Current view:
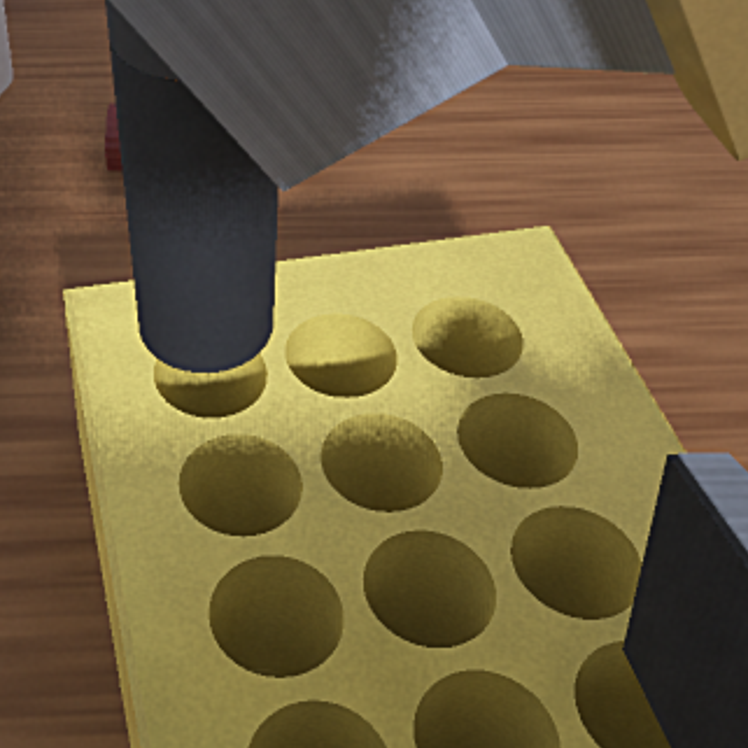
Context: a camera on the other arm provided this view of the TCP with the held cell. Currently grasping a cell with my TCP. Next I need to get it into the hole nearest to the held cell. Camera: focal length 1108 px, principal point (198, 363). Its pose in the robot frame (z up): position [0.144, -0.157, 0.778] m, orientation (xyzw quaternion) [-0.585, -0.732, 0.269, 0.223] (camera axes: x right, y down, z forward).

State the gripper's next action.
Swing the cell's back end 2 degrees right, pivoting on its bottom. Shift the cell 4.9 mm right and 2.6 mm farther from the camera. Then slide it straight in.
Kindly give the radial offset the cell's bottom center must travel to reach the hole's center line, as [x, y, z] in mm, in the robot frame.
[-3.4, 4.4, 0.0]
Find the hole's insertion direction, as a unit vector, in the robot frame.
[0.00, 0.00, -1.00]
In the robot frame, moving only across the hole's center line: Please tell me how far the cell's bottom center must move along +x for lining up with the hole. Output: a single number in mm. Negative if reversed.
-3.4
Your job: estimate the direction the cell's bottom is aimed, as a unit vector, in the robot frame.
[-0.02, 0.04, -1.00]
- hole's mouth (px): (240, 483)
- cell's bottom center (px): (206, 323)
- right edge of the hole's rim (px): (302, 486)
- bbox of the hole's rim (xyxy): [178, 434, 301, 536]
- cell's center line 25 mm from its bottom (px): (199, 133)
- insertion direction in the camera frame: [-0.01, 0.66, 0.76]
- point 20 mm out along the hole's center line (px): (247, 384)
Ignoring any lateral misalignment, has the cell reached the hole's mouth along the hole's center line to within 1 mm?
no
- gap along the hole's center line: 32.7 mm
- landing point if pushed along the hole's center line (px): (201, 498)
